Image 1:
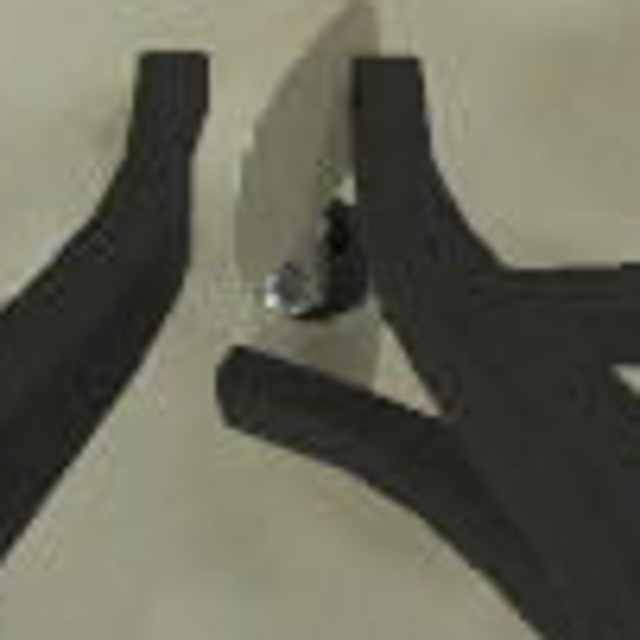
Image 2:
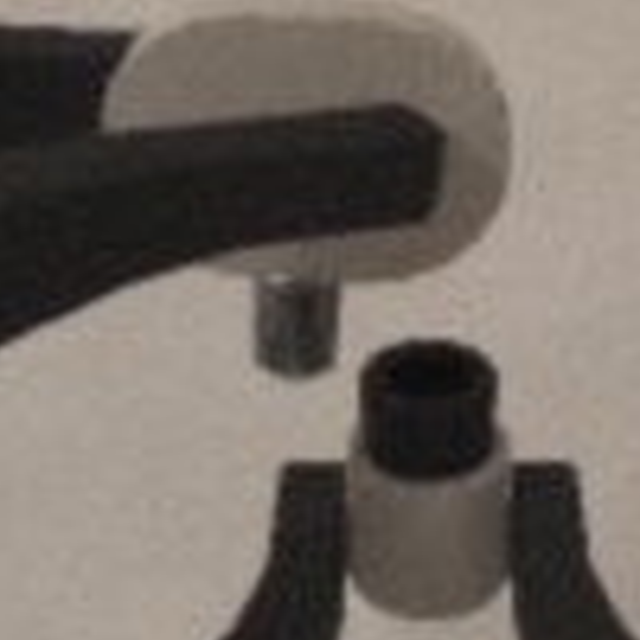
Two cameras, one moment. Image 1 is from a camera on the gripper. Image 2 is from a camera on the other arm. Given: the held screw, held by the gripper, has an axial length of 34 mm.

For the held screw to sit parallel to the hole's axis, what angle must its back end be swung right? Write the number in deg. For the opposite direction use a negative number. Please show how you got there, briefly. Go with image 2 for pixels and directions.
Leading end at [294, 360]
30 mm back along its center line: [313, 47]
If it were straight, that would be at [280, 48]
The difference has a component of 32.4 px right
At about 12.11 px/mm, that's 32.4 / 12.11 = 2.7 mm
Its back end leans asin(2.7 / 30) = 5° that way, so its leading end points left
So: -5
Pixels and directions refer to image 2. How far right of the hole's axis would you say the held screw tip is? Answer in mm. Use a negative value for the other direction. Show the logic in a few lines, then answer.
Leading end at [294, 360], hole at [428, 371]
Gap along the axis ≈ 3.0 mm
Pushed straight in, it lands at [295, 387]
Its miss has a component of 133.6 px left
Scale that way ≈ 10.87 px/mm
Offset = 133.6 / 10.87 = 12.3 mm
So: -12.3
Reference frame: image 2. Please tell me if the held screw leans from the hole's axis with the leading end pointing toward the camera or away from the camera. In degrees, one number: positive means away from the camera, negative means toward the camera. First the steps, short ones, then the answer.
Leading end at [294, 360]
30 mm back along its center line: [313, 47]
If it were straight, that would be at [280, 48]
The difference has a component of 2.0 px away from the camera
At about 4.28 px/mm, that's 2.0 / 4.28 = 0.5 mm
Its back end leans asin(0.5 / 30) = 1° that way, so its leading end points toward the camera
So: -1
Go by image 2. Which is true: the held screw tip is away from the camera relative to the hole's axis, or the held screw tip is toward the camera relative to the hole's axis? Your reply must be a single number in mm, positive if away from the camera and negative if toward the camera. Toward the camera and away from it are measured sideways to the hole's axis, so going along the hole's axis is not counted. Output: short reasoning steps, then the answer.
Image 2: leading end at [294, 360], hole at [428, 371]
Image 1: leading end at [288, 291], hole at [314, 231]
Let g be the gap along the axis, d the offset away from image 2's camera, and s the offset to the right in image 2
s ≈ -12.3 mm
In image 2 it looks 1.0 mm out along the axis: 0.85 g + 0.53 d + 0.03 s = 1.0
In image 1 it looks -2.8 mm across the axis (right is positive): -0.92 d + 0.4 s = -2.8
Solving: g = 3.0 mm, d = -2.3 mm
So: -2.3
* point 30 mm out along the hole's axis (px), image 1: [314, 23]
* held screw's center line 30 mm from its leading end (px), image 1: [291, 61]
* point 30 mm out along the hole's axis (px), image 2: [428, 69]
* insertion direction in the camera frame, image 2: [0.00, 0.90, 0.44]
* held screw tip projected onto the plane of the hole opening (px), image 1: [288, 310]
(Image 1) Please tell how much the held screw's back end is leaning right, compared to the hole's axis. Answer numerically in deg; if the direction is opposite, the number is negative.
1
